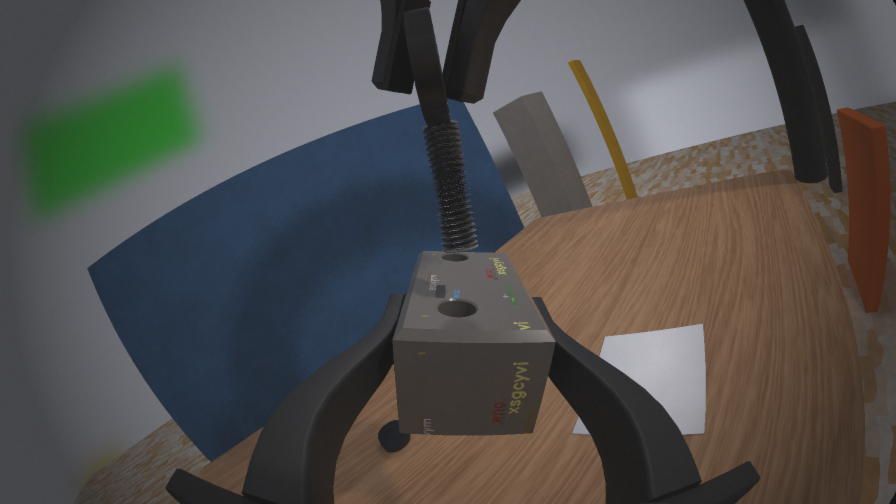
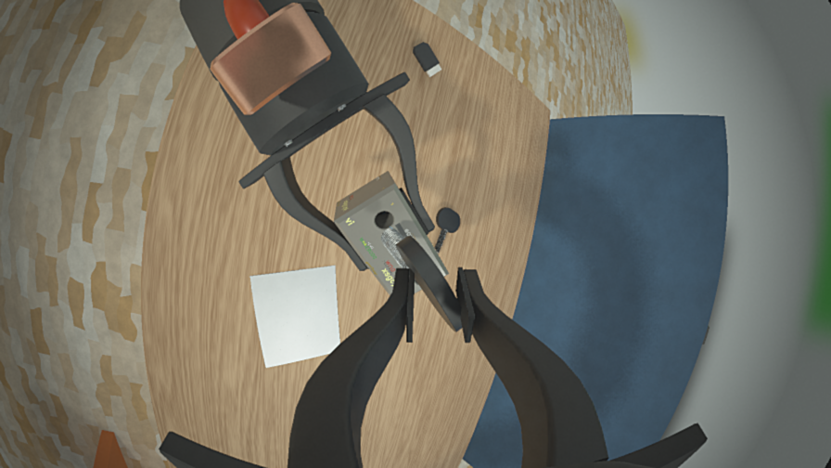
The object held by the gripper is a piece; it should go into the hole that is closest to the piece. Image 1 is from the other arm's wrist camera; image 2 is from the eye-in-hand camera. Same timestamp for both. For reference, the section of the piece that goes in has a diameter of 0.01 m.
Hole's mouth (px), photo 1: (457, 307)
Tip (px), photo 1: (460, 248)
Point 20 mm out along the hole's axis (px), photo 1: (460, 237)
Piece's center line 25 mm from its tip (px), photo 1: (445, 156)
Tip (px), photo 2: (389, 236)
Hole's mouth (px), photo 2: (384, 220)
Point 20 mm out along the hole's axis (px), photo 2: (388, 234)
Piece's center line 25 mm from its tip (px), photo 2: (408, 258)
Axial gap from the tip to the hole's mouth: 16 mm
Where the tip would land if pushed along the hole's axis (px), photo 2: (386, 224)
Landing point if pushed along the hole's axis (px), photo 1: (458, 302)
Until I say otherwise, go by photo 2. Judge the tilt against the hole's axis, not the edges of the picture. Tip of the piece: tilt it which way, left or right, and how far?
12.4° to the right
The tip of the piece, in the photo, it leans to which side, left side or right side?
left
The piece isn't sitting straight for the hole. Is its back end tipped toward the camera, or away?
Away
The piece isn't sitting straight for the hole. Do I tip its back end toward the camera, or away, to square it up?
Toward
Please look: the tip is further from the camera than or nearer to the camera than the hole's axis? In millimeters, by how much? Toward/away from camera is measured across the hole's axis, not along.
3 mm further
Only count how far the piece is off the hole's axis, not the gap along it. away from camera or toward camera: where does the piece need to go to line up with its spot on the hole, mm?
toward camera, 3 mm
